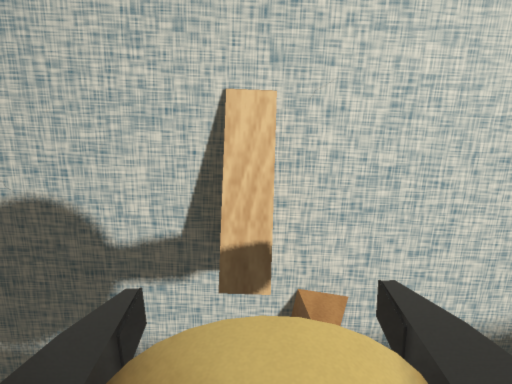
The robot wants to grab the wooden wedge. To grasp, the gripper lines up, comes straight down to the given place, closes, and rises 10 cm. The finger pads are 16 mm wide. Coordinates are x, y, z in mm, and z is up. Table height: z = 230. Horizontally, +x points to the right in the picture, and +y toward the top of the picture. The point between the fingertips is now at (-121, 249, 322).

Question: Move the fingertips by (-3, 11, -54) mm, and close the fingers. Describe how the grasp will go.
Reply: The fingers miss it, and close on air.
